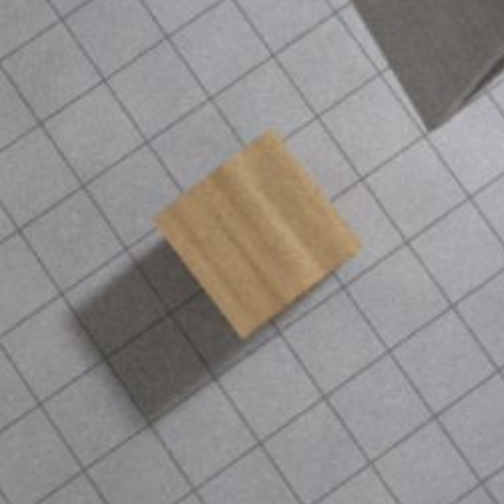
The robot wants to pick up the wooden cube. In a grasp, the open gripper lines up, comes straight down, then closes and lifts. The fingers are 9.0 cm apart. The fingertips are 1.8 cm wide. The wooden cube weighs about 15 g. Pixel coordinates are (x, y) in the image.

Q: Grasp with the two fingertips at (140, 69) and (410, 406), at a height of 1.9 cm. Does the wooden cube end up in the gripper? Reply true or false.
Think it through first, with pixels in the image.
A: Way in: clear.
The fingers overlap it by 1.1 cm from their tips.
Width at the pads: 2.9 cm
Once gripped, the pads press on it head-on.
Weight: about 15 g
Center of mass: (260, 237), 0.2 cm horizontally from the middle of where it's gripped
The pads can hold that.
Answer: true
